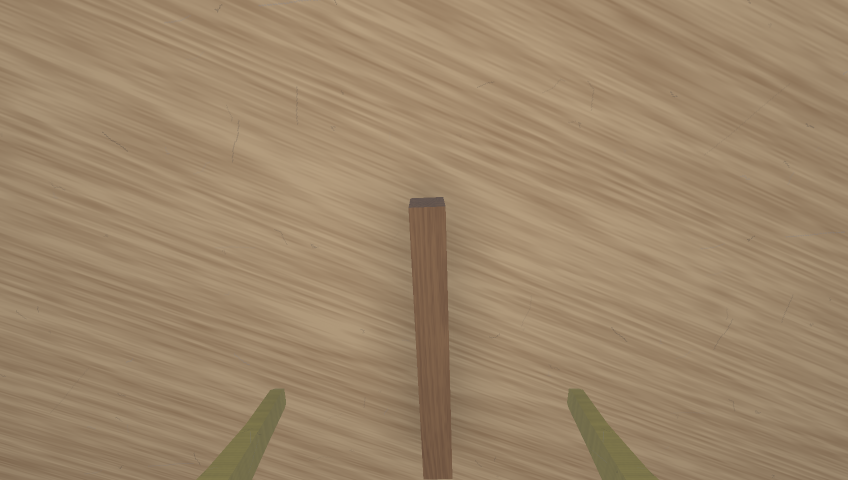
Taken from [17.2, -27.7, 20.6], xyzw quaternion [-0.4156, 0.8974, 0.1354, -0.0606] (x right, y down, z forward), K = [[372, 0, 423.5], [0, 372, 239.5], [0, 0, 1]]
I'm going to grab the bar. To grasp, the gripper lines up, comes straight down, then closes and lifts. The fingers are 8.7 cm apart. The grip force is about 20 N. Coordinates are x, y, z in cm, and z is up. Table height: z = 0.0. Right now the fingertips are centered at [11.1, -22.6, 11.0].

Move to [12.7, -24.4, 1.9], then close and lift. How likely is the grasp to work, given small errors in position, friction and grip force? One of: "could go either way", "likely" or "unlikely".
likely

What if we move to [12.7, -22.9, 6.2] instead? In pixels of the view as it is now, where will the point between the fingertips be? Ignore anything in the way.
[406, 286]

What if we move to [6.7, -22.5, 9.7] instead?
[500, 445]

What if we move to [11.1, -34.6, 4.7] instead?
[650, 130]

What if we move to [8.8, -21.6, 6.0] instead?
[443, 362]

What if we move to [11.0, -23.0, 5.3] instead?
[434, 303]

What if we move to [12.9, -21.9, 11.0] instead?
[369, 369]
